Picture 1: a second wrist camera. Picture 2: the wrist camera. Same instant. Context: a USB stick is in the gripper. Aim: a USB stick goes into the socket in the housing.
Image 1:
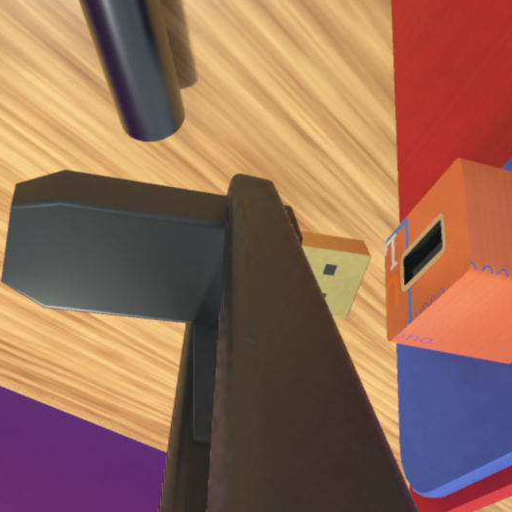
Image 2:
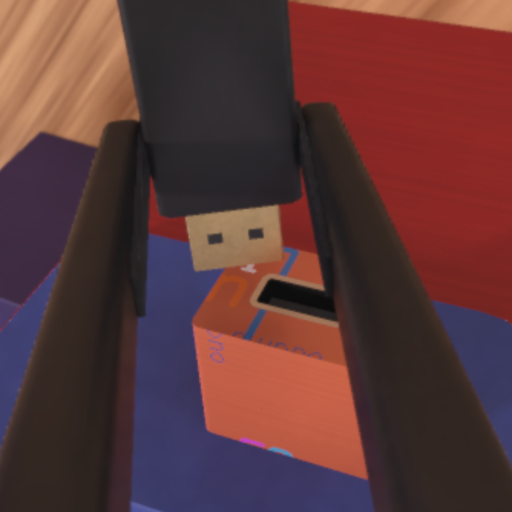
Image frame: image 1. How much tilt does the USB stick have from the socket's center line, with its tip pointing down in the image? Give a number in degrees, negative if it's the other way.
-3
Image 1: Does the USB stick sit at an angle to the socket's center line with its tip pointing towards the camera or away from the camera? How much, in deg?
3° away
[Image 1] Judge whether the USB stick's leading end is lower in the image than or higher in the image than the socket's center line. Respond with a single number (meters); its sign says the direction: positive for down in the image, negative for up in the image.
0.0059
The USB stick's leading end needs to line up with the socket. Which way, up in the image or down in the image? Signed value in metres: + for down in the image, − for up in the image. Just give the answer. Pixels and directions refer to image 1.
-0.0059
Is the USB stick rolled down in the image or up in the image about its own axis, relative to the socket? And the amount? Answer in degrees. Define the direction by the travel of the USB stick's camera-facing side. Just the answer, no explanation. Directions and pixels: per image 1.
27° up
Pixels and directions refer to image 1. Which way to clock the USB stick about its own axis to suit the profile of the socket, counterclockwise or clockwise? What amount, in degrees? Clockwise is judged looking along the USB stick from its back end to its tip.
27° clockwise
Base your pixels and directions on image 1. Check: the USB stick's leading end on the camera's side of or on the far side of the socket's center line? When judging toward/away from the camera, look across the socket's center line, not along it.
Far side
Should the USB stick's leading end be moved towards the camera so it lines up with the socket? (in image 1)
Yes
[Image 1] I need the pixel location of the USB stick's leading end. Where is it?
(355, 279)
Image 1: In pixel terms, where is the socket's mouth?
(422, 253)
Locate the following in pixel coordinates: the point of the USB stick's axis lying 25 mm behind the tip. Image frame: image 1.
(197, 258)
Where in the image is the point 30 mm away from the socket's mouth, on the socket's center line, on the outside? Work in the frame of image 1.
(227, 211)
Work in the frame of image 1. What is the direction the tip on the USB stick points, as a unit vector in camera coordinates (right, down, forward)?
[0.94, 0.15, 0.30]
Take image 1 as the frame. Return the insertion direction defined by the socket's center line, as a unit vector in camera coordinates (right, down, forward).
[0.94, 0.21, 0.26]
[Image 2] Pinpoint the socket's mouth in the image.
(304, 300)
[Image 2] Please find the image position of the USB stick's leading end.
(238, 255)
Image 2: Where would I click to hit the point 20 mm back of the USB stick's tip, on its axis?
(223, 139)
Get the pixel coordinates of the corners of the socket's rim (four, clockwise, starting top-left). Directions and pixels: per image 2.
(269, 277), (353, 298), (341, 323), (255, 302)
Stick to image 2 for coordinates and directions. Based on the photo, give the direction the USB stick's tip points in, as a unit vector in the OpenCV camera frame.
[0.05, 0.81, 0.58]
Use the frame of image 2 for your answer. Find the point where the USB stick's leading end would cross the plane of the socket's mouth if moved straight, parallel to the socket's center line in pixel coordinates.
(242, 293)
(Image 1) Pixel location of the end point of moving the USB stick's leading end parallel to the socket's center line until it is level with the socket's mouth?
(397, 288)
